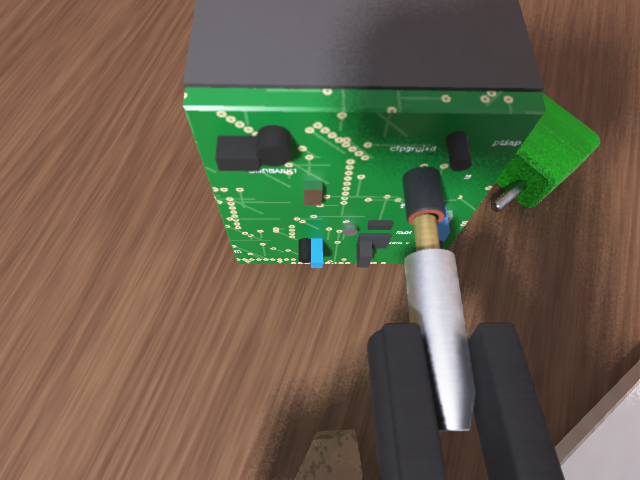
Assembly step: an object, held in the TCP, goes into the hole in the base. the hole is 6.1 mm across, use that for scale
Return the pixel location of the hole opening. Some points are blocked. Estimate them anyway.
(426, 218)
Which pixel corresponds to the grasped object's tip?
(424, 217)
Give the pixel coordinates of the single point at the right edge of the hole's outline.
(439, 216)
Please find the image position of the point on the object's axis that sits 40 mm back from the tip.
(445, 389)
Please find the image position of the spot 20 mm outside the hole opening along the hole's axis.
(436, 297)
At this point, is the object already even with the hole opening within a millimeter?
yes
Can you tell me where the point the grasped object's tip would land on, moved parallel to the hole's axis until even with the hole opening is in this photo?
(423, 216)
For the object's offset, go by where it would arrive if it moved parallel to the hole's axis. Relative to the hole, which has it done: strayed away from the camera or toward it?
toward
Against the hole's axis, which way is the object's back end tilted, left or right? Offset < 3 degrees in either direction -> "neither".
neither
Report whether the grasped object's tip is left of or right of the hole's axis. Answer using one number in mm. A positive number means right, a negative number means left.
-1
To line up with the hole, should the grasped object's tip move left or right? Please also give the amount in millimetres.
right, 1 mm
